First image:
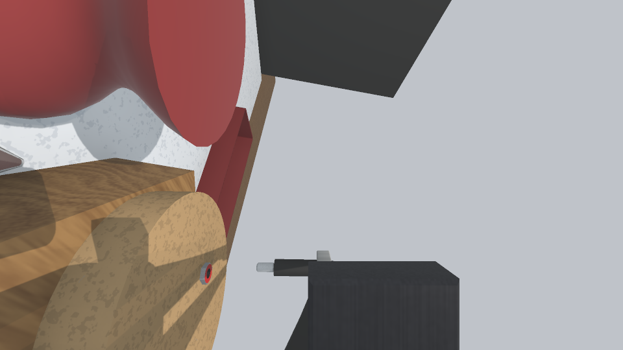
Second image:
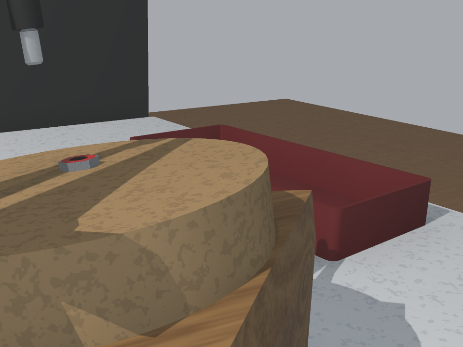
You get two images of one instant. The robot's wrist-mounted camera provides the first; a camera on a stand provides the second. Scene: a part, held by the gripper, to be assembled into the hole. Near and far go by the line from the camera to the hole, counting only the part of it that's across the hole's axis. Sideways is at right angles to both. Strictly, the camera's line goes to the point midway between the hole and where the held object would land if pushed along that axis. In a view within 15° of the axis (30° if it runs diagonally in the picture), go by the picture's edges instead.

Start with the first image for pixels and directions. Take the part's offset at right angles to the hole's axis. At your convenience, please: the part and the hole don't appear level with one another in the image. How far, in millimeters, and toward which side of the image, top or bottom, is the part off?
Toward the top, 4.0 mm

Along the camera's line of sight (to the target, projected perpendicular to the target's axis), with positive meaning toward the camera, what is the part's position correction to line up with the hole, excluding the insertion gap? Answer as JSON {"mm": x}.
{"mm": -7.1}

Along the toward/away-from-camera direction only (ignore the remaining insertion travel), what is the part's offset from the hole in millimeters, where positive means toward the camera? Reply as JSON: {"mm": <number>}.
{"mm": 7.1}

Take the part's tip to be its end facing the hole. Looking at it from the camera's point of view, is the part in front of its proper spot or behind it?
front
